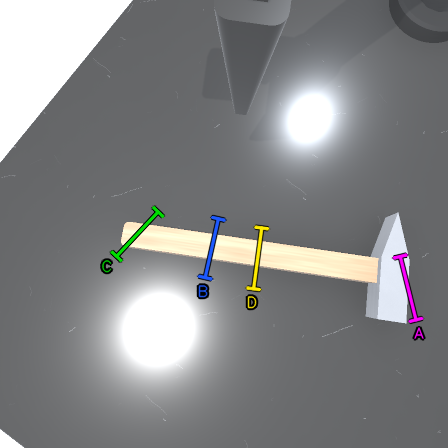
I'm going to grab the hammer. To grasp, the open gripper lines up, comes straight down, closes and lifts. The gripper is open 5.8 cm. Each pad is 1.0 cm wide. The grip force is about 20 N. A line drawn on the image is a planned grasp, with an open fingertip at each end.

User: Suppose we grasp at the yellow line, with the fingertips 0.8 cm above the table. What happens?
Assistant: It swings in the fingers, since they grip too far from its center of mass.
